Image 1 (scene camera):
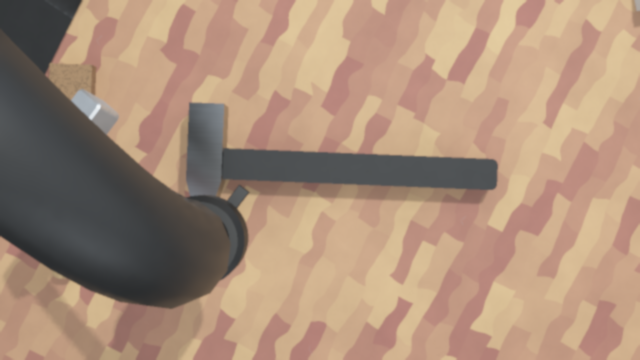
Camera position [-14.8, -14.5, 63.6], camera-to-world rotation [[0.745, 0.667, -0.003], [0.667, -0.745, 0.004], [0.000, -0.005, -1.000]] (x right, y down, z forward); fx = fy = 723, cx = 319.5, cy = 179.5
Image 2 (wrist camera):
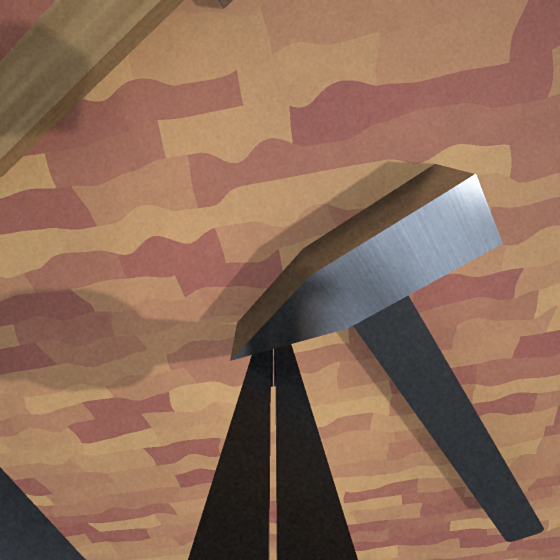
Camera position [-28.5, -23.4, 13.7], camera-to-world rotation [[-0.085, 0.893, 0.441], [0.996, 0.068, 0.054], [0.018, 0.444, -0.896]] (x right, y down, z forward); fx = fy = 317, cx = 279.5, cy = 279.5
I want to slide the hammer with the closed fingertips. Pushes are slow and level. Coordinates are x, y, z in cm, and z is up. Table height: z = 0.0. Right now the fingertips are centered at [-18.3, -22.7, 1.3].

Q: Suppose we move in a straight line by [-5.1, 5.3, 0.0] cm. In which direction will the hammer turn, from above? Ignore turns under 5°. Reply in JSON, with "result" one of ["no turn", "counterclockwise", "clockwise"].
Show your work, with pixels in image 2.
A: The push goes from [273, 353] to [404, 267].
In image 2, it goes mostly right.
The center of mass is at [377, 290].
The push's line passes through the center of mass.
Pushing right, through the center of mass, slides it with almost no turn.
Answer: {"result": "no turn"}
